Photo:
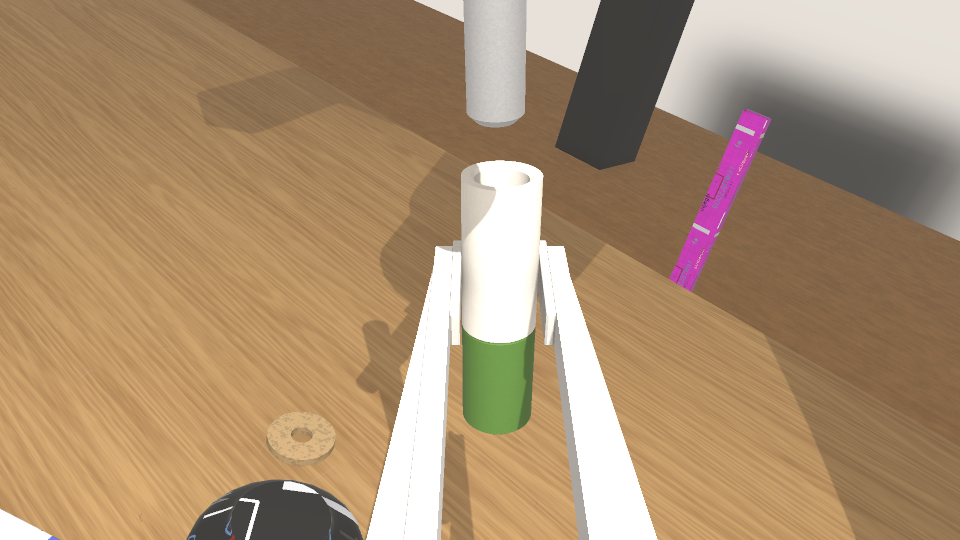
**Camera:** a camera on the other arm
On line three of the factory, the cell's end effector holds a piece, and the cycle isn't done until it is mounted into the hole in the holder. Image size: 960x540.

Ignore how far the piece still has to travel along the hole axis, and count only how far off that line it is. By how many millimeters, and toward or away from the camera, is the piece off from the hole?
30.0 mm toward the camera.
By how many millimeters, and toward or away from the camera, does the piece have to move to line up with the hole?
30.0 mm away from the camera.
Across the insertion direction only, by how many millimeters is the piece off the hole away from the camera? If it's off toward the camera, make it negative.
-30.0 mm
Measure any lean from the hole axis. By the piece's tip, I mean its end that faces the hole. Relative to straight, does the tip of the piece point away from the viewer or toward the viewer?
away
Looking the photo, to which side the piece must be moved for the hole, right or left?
Right
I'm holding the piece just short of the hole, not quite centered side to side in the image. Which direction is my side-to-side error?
Leftward.
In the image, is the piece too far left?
Yes
